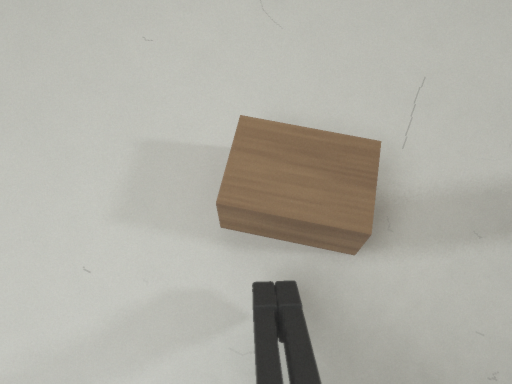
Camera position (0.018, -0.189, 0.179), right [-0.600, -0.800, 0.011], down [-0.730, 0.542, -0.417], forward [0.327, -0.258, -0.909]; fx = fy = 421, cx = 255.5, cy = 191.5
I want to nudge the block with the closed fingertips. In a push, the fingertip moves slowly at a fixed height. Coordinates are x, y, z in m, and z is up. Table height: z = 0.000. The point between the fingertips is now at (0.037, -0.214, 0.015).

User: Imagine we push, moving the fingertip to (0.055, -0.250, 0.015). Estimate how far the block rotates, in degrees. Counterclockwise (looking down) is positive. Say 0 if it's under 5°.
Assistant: 19
